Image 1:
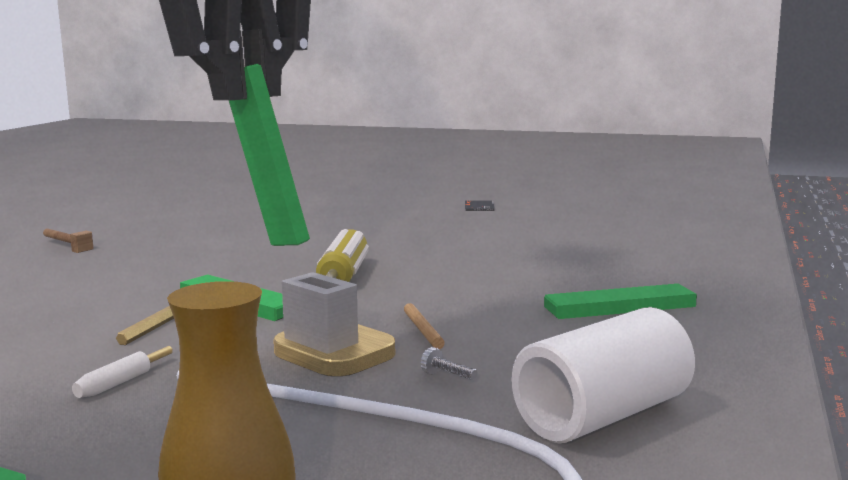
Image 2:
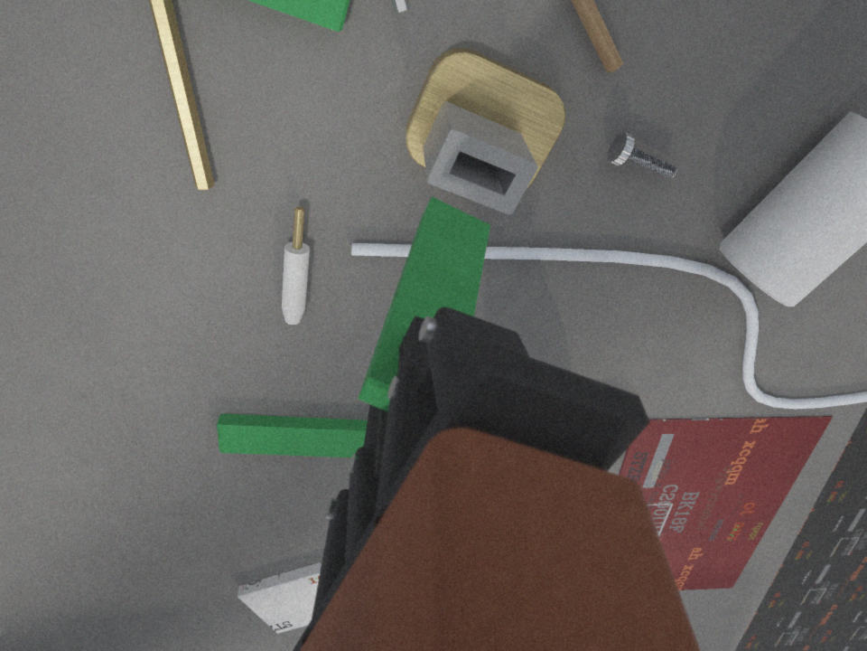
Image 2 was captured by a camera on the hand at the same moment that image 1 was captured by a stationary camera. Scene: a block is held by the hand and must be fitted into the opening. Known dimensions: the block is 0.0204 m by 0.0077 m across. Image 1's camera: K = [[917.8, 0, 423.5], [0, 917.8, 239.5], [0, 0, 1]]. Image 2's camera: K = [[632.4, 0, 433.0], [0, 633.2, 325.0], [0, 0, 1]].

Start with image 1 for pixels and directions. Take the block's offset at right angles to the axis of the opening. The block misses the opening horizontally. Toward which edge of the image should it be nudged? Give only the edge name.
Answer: right
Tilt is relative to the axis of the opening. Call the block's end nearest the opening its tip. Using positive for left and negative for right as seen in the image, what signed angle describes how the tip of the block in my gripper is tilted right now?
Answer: -13°
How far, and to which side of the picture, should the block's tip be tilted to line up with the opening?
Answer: 13° to the left
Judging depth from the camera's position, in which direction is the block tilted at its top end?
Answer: Away from the camera's position
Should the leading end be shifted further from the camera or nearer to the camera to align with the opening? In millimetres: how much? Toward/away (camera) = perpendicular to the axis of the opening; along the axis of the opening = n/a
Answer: further, 1 mm
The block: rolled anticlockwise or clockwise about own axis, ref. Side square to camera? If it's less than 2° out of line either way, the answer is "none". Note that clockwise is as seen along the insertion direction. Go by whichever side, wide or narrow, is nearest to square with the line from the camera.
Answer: anticlockwise
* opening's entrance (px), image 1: (318, 282)
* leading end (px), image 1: (290, 243)
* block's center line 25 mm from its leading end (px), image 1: (275, 192)
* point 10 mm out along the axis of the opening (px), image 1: (318, 262)
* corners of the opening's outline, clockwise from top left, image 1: (297, 280), (311, 276), (340, 285), (326, 289)
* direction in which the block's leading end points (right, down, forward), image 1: [0.24, 0.95, 0.21]
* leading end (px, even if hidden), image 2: (456, 218)
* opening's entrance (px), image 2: (482, 173)
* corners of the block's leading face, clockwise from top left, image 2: (433, 198), (486, 224), (478, 237), (426, 212)
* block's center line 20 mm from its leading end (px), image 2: (447, 253)
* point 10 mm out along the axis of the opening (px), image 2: (486, 186)
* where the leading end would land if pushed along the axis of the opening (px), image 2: (450, 191)
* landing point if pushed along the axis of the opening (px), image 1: (292, 284)
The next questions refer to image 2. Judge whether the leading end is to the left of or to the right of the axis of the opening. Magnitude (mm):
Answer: left, 12 mm
